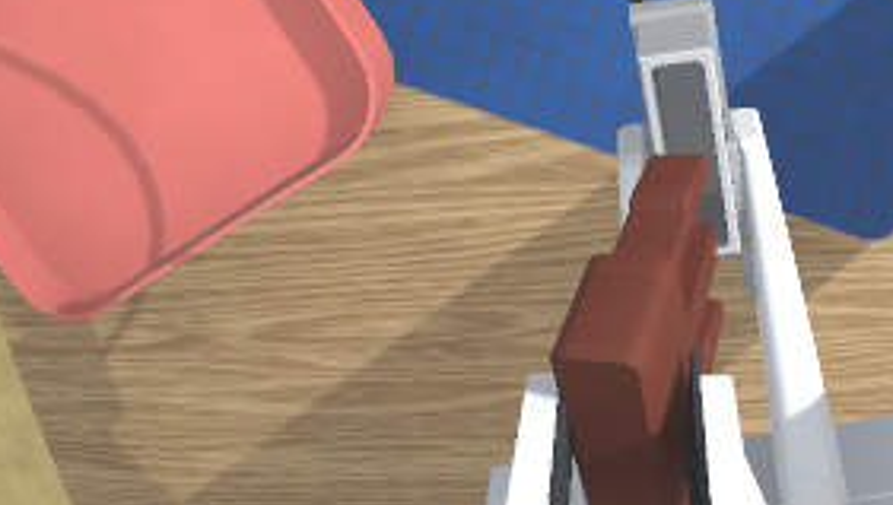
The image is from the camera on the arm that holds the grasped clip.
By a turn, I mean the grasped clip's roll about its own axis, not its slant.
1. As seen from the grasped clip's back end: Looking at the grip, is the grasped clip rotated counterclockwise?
Yes
